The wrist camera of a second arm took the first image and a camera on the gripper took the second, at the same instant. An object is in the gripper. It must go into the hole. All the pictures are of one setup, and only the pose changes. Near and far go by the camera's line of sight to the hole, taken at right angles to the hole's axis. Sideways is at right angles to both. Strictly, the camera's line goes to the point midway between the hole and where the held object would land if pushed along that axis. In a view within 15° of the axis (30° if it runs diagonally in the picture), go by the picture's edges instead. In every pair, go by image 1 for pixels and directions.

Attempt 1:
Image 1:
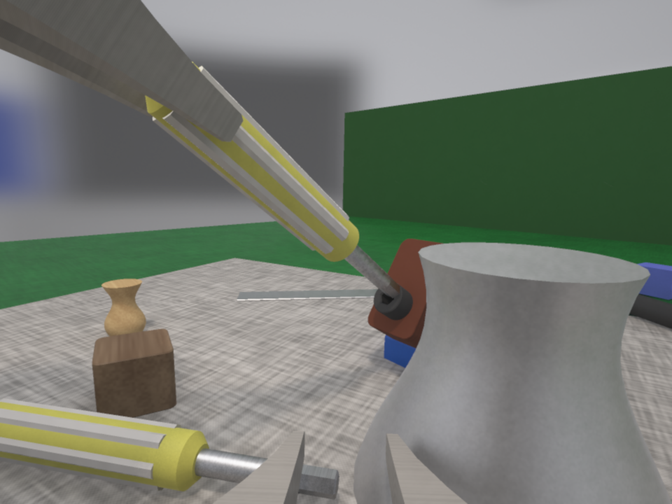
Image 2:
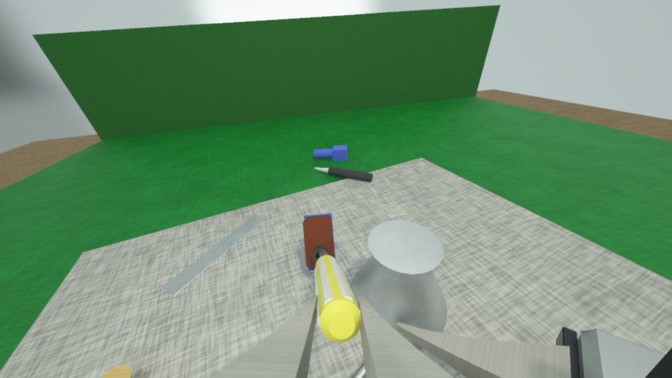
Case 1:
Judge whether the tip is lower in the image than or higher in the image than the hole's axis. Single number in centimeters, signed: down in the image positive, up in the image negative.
-0.4
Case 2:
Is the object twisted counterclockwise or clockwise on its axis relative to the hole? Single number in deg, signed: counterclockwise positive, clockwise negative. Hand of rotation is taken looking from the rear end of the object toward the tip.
-6.9
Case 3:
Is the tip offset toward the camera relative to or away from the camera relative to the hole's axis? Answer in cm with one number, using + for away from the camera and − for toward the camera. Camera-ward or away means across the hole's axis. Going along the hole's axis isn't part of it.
-0.2
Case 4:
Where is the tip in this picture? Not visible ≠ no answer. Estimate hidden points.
(393, 291)

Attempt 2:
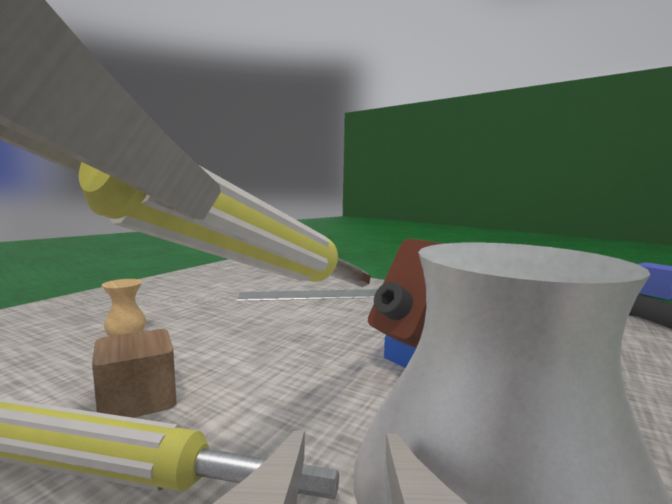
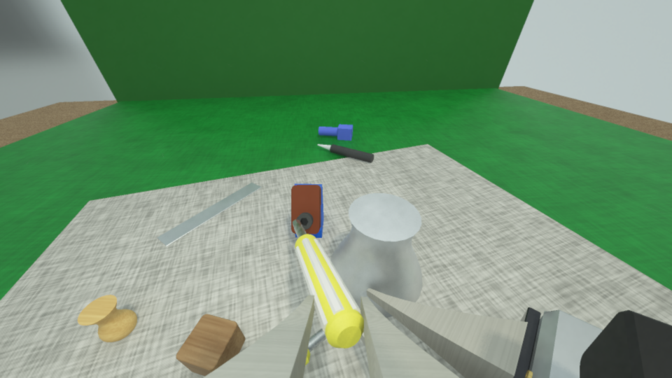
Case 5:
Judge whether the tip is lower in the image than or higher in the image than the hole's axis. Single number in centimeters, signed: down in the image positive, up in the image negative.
0.0
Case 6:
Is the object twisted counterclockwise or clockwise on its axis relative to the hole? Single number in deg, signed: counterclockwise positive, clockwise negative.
-18.6
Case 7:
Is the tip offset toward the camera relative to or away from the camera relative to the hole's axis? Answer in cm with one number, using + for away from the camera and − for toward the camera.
0.5
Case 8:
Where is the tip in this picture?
(363, 279)

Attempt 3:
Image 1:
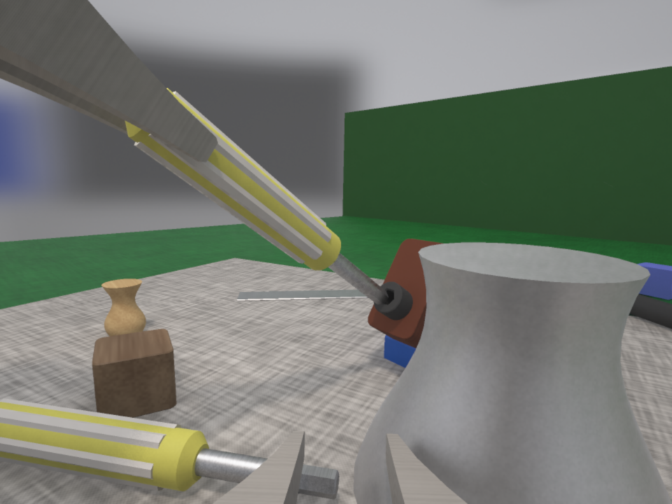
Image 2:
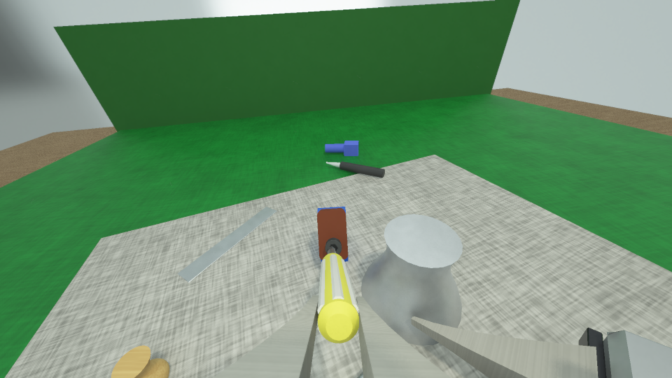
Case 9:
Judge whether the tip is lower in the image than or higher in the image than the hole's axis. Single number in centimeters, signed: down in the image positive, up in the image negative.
0.2
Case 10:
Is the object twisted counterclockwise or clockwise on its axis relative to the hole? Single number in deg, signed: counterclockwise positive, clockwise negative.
19.1
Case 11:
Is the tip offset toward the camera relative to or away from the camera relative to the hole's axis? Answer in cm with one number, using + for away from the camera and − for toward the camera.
0.2
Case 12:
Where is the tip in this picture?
(382, 298)

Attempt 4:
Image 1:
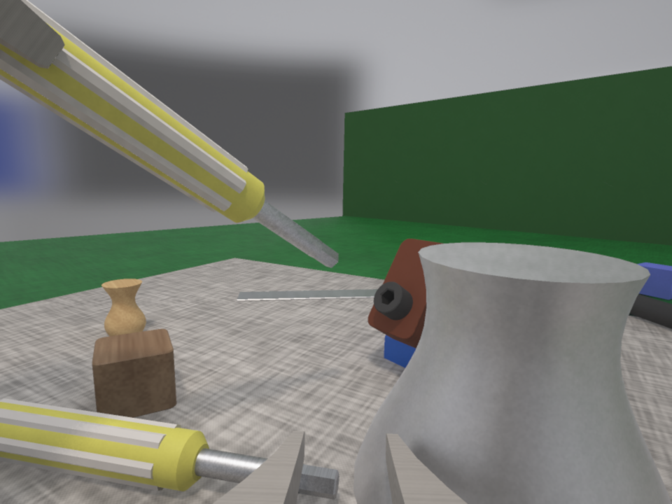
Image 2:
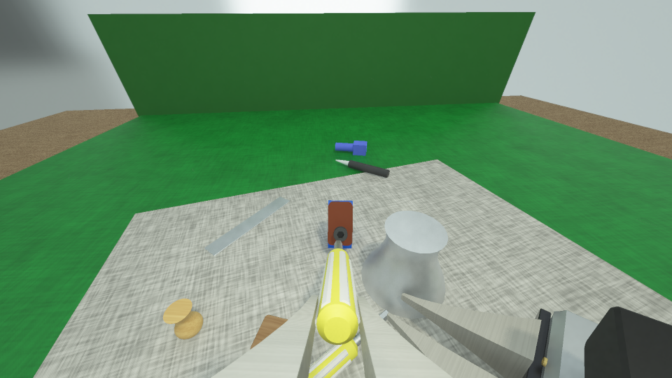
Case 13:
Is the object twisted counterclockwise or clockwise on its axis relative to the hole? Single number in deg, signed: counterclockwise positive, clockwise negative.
0.0
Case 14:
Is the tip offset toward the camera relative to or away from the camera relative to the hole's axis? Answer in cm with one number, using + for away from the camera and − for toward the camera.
0.2
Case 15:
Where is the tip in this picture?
(332, 260)

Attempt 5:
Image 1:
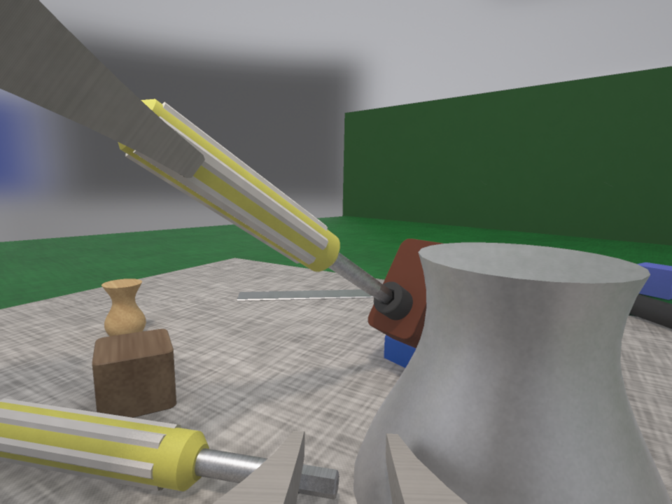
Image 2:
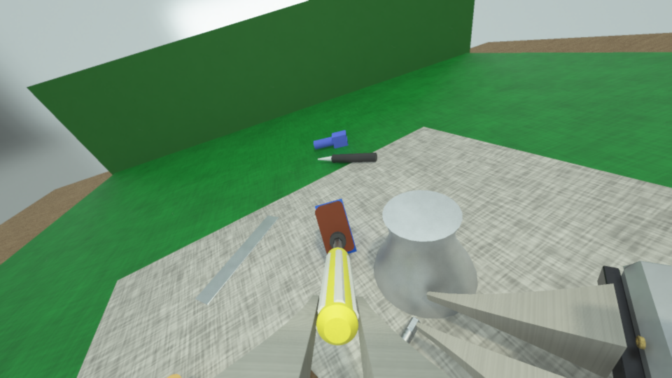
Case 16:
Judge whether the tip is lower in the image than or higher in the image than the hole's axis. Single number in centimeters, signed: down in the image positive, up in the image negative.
0.0
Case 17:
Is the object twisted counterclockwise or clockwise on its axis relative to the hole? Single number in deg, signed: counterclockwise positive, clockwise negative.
0.0
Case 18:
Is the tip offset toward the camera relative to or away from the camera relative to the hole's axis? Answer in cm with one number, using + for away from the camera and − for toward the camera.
0.0
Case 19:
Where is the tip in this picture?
(386, 296)

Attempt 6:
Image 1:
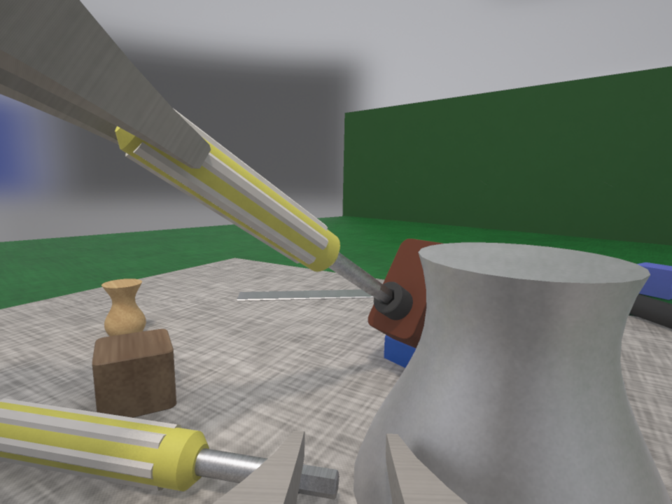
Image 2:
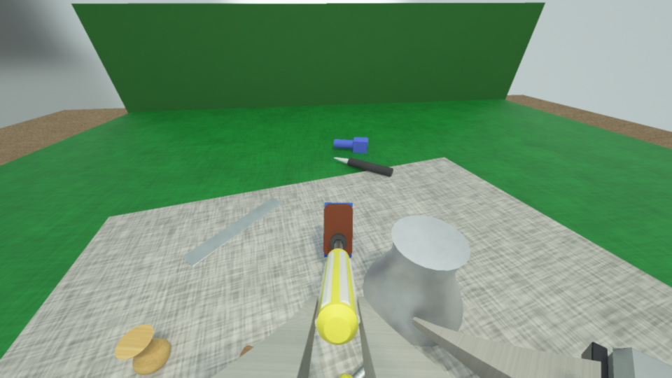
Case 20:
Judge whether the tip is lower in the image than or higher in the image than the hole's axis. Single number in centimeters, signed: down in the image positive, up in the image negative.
0.0
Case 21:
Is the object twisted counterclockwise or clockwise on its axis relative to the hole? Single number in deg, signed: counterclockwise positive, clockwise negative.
0.0
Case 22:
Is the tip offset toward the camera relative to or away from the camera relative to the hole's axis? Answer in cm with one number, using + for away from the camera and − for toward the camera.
0.0
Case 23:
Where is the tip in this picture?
(386, 296)
